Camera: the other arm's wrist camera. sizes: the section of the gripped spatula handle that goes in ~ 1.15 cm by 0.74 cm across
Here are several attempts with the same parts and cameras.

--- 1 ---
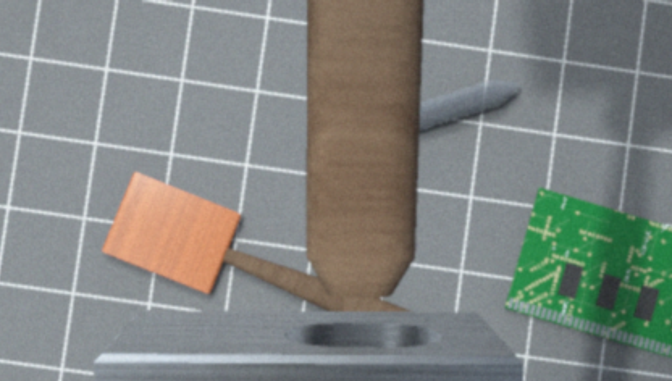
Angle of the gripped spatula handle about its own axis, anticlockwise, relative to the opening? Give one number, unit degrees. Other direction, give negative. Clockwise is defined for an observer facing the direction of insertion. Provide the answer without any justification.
-4

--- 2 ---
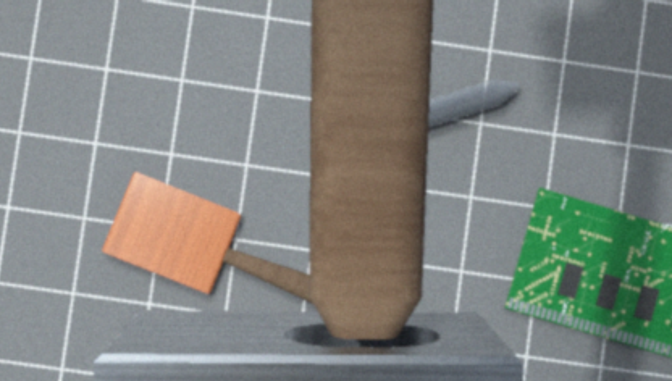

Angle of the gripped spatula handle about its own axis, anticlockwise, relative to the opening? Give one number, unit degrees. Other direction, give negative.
0

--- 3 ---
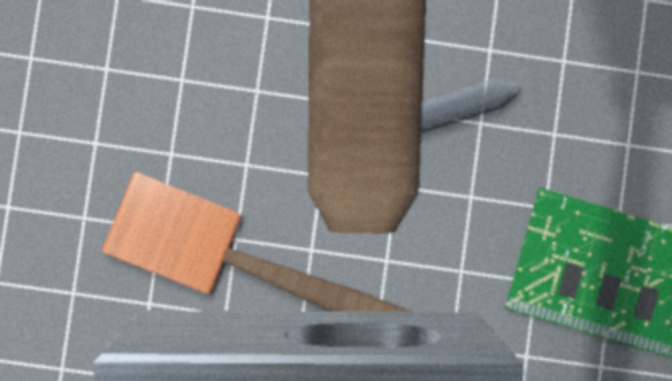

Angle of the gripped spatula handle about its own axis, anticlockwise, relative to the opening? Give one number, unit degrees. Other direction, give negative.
0
